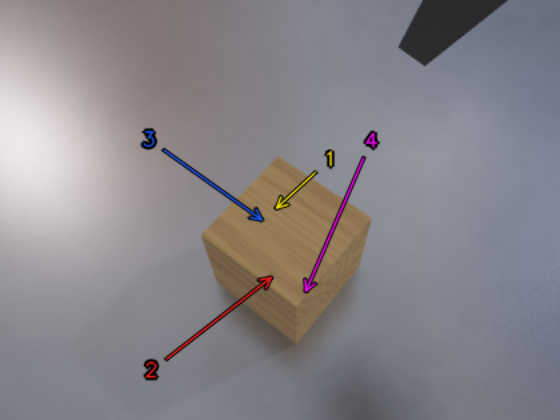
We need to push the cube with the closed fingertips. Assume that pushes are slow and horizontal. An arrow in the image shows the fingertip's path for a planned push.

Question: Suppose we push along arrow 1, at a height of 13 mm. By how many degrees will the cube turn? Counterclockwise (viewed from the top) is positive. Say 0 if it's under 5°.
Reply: 9
